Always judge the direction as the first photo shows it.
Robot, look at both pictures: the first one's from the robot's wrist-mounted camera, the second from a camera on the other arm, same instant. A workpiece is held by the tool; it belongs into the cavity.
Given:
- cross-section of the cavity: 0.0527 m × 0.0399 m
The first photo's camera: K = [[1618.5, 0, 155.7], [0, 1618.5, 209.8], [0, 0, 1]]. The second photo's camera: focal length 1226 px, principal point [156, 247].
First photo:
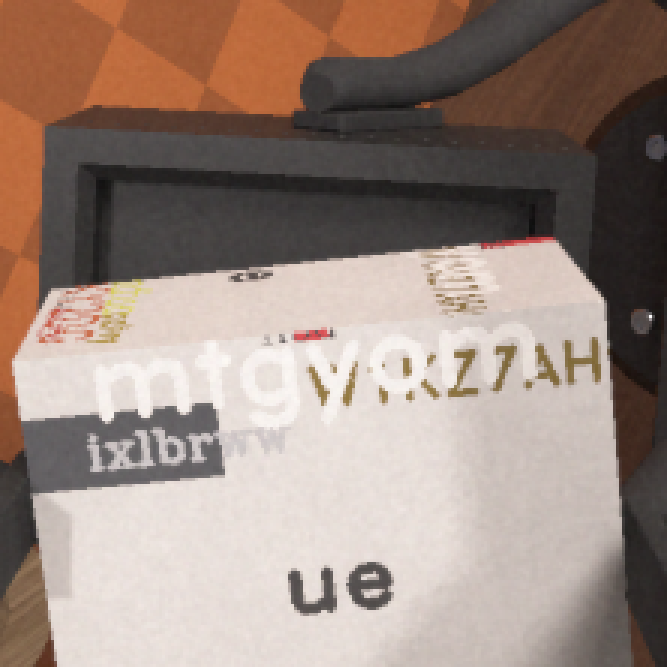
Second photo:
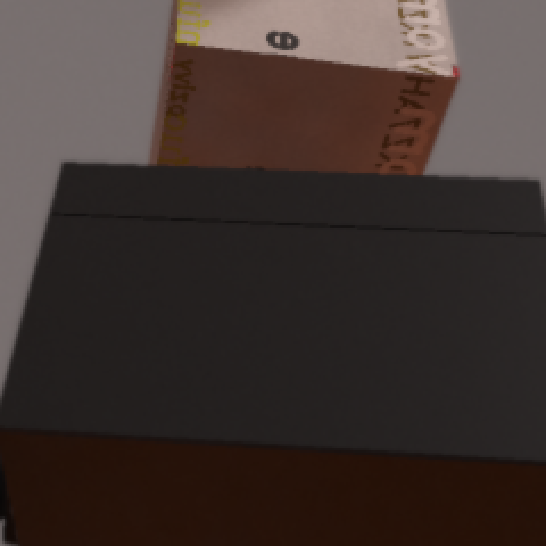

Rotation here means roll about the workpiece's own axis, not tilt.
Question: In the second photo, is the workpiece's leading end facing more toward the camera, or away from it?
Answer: Toward
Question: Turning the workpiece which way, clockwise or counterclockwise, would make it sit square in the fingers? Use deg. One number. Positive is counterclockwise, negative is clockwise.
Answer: -9
